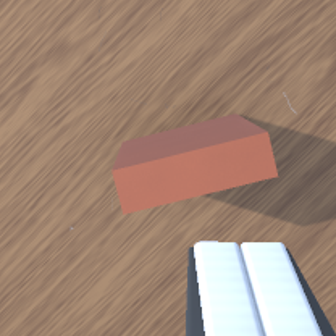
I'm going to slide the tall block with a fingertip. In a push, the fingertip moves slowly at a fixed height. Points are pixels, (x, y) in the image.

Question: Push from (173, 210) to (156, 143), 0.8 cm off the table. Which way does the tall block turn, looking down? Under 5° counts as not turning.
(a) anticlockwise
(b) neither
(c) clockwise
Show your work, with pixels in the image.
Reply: In the image, it goes mostly up.
The center of mass is at (188, 156). Projected to the push's height, it's at (184, 146).
The push's line passes left of the center of mass.
Pushing up, left of the center of mass, turns it clockwise.
Answer: c
